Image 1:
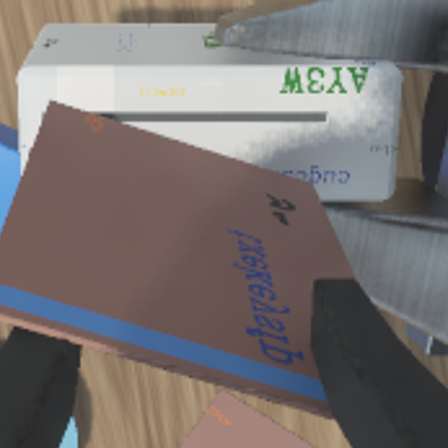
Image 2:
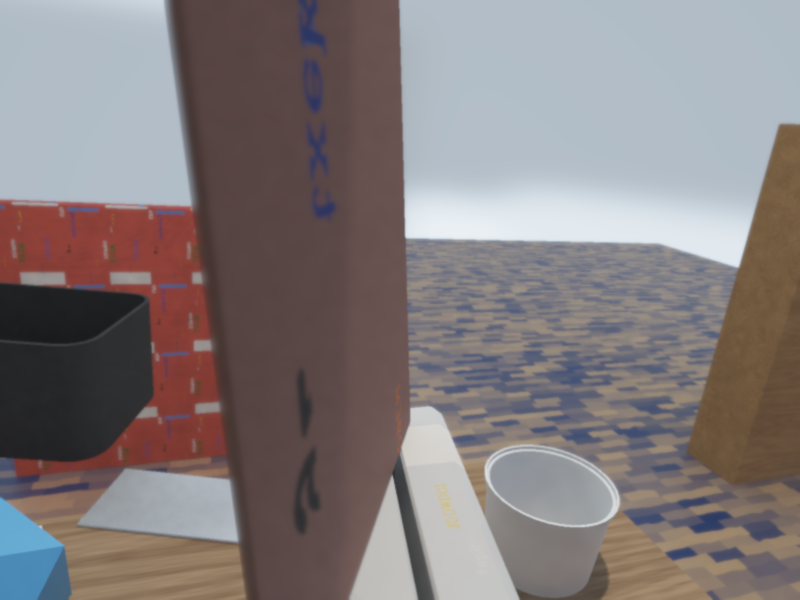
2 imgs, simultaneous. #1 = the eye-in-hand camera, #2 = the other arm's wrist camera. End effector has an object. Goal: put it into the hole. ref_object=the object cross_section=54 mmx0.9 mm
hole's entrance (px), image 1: (185, 117)
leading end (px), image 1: (182, 143)
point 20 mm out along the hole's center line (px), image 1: (189, 149)
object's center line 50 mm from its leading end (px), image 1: (192, 248)
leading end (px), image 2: (367, 534)
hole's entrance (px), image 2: (412, 533)
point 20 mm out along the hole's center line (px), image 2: (408, 379)
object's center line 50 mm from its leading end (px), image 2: (342, 83)
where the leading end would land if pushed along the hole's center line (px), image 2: (367, 535)
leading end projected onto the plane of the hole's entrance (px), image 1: (182, 143)
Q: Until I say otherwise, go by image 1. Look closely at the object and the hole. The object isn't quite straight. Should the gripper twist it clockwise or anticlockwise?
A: anticlockwise
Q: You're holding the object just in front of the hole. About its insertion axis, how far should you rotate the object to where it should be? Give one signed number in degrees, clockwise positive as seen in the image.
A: -18°
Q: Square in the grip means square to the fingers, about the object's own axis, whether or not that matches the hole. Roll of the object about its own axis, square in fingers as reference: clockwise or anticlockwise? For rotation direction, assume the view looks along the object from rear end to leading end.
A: clockwise
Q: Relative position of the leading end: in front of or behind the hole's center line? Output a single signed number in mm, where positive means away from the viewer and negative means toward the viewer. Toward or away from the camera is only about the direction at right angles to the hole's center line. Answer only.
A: 5
